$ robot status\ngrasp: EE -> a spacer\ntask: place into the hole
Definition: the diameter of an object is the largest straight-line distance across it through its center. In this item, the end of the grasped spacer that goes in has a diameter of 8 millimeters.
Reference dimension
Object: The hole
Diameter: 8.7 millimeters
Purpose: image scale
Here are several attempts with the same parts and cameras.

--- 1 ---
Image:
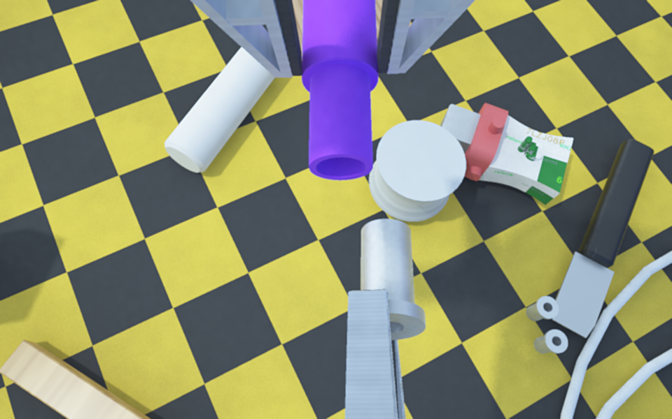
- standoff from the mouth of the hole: 12.1 mm

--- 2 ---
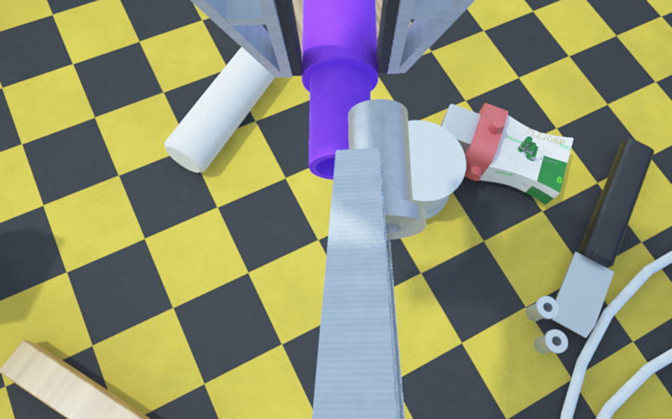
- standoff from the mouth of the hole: 1.1 mm

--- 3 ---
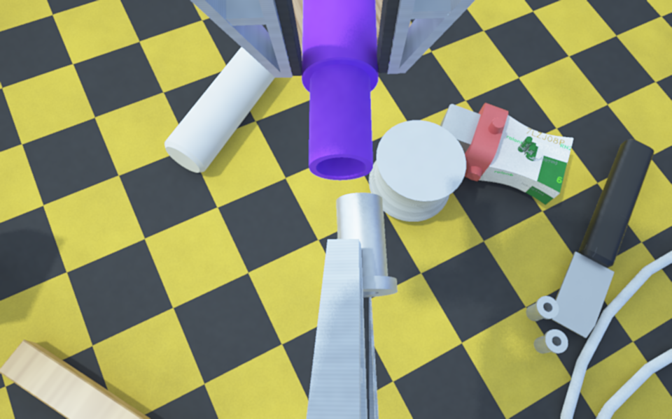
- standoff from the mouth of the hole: 5.2 mm

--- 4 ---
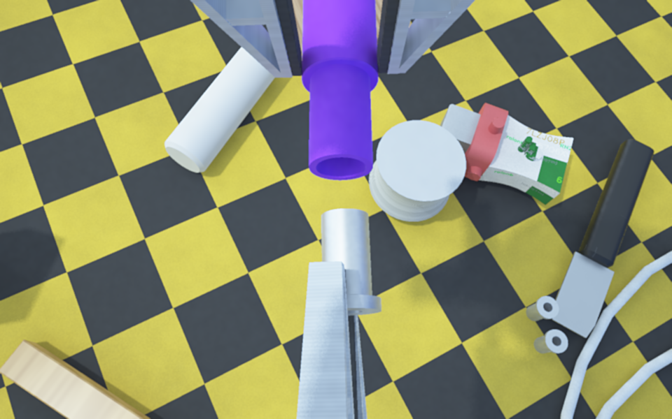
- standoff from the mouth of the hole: 8.3 mm

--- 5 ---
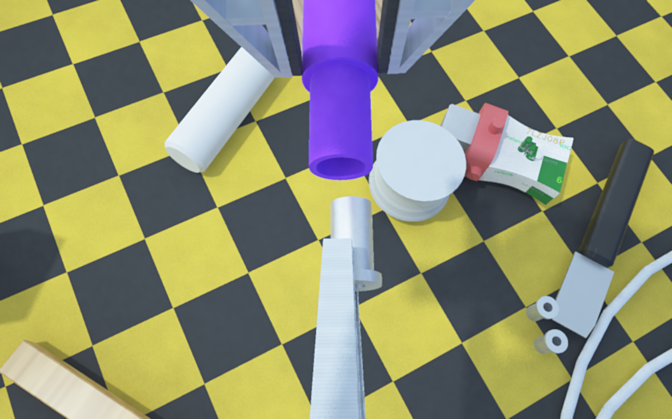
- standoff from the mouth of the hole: 2.0 mm

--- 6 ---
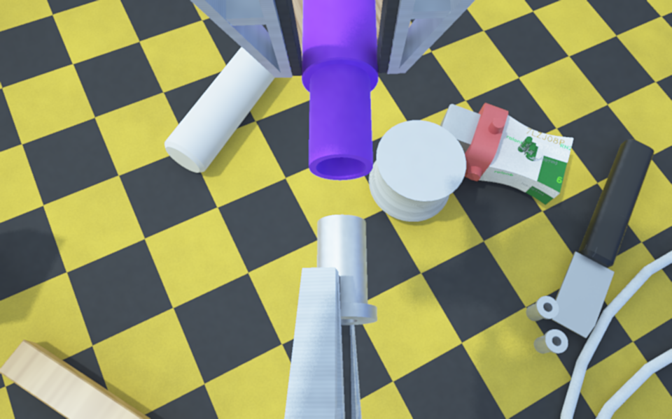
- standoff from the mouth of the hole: 10.0 mm

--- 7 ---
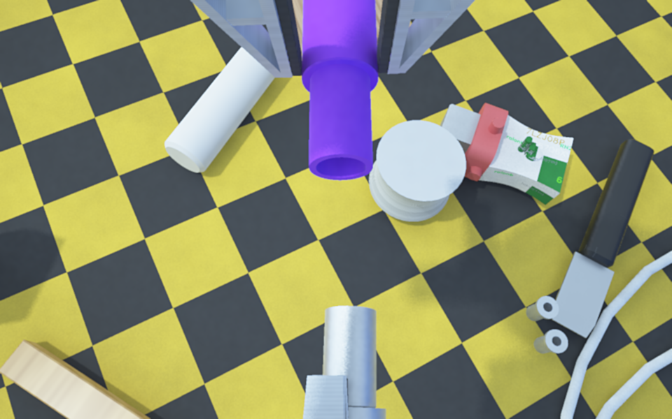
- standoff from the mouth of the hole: 24.6 mm
